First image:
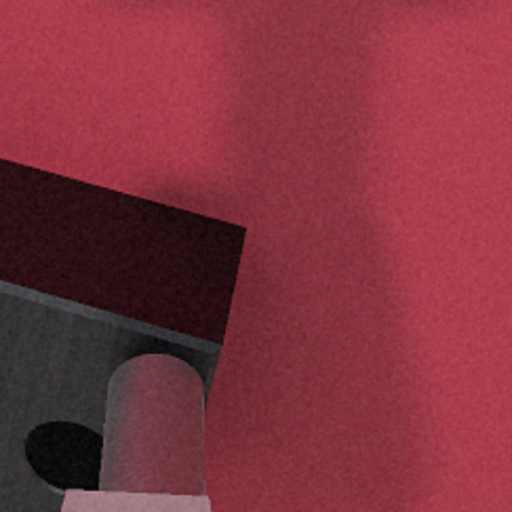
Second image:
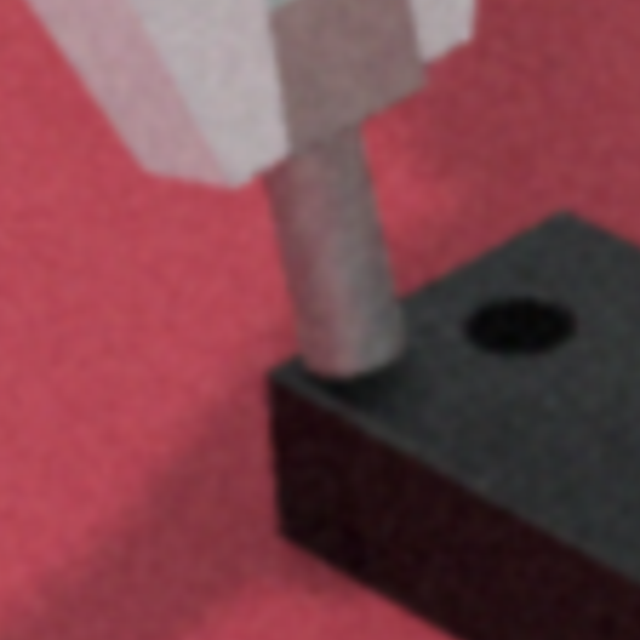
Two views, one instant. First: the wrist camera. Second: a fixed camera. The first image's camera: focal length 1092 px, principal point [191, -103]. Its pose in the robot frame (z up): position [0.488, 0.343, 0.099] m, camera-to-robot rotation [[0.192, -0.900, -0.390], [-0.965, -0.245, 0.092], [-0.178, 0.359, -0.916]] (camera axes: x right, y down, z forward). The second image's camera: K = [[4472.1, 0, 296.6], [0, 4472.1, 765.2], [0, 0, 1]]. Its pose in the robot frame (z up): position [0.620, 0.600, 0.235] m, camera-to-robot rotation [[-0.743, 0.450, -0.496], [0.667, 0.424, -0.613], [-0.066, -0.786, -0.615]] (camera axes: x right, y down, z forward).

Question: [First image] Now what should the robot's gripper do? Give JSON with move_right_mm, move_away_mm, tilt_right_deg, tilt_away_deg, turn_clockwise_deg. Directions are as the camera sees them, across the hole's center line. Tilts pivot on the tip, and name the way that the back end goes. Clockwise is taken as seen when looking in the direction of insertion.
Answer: {"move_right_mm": -6.2, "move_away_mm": 14.1, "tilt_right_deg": -10, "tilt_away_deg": 2, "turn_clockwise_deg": 0}
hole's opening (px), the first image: [70, 460]
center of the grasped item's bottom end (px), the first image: [155, 390]
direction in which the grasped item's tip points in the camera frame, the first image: [0.00, -0.38, 0.93]
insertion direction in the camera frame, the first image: [0.18, -0.36, 0.92]
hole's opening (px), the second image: [519, 324]
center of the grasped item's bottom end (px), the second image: [354, 349]
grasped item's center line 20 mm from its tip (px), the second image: [309, 144]
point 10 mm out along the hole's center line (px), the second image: [515, 228]
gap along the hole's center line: 1 mm
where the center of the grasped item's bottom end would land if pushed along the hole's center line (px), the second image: [354, 358]
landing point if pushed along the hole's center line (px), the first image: [157, 382]
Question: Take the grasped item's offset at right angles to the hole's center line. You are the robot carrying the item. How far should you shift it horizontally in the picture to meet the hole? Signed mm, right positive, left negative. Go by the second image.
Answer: +15 mm
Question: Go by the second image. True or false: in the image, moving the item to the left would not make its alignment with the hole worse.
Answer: False
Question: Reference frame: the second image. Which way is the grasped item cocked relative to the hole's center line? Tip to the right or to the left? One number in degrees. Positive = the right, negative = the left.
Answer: 8
